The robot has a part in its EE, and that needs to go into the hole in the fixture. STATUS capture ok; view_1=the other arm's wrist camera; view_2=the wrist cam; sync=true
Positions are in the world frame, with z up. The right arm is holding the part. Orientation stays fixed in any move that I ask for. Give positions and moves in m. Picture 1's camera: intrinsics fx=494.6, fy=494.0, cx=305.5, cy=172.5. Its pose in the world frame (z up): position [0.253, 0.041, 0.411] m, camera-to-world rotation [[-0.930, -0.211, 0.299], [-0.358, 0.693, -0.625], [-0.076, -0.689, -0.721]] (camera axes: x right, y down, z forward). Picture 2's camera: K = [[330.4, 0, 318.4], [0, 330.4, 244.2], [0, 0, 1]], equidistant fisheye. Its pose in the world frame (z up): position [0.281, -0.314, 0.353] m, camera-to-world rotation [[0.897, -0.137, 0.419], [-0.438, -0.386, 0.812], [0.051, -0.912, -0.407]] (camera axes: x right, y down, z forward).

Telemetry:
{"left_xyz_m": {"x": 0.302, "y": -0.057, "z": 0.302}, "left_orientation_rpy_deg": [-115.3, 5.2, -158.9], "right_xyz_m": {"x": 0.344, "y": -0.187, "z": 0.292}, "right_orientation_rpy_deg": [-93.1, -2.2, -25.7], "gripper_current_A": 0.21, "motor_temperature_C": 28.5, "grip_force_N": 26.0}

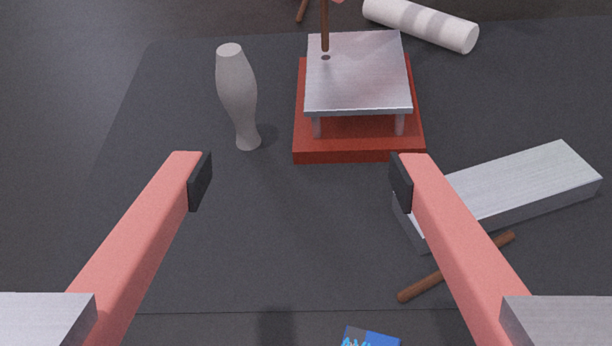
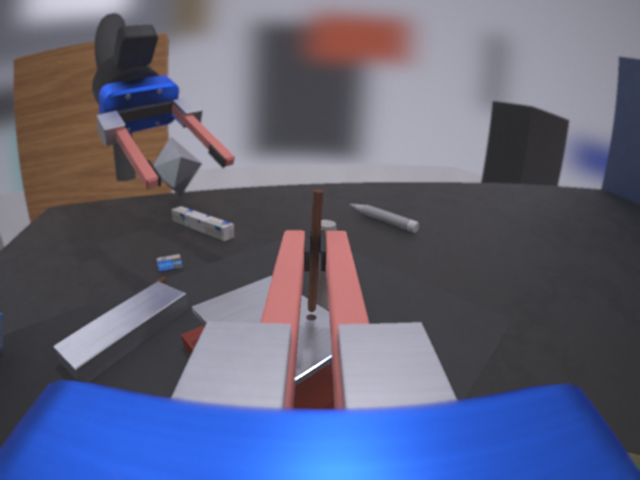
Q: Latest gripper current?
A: 0.21 A
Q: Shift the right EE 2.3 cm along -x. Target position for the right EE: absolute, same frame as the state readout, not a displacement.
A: {"x": 0.321, "y": -0.187, "z": 0.292}
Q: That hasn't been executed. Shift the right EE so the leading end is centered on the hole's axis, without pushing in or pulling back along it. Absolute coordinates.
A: {"x": 0.344, "y": -0.187, "z": 0.292}
